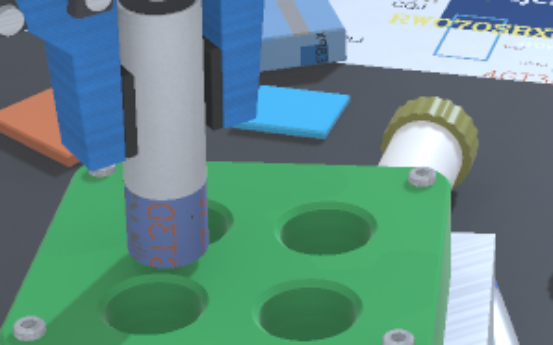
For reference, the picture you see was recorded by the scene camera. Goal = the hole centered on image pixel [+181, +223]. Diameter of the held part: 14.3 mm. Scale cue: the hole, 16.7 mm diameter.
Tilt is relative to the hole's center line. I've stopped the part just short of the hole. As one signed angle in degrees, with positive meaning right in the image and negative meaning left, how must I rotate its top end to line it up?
-2°

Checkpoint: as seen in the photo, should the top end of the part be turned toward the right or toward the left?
left

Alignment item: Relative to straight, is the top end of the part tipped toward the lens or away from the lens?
The top end is tipped 3° toward the lens.

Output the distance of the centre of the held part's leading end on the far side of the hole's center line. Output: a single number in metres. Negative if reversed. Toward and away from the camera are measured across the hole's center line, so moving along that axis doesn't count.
-0.0107

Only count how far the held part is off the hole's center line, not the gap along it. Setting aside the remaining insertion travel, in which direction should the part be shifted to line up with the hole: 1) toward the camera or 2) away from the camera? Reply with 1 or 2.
2

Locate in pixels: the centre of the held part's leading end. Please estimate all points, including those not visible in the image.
(168, 246)

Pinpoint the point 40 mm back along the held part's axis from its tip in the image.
(159, 48)

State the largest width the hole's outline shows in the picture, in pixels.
92 px

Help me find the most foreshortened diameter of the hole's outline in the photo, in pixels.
47 px

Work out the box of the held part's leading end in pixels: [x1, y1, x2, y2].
[127, 223, 208, 269]

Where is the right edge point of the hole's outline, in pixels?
(227, 219)

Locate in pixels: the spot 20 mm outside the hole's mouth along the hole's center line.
(174, 126)

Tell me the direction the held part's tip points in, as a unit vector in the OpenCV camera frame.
[-0.03, 0.88, 0.48]

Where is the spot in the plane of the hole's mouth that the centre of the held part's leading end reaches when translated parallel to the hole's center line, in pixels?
(168, 255)

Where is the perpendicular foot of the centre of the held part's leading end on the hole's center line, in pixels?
(181, 214)
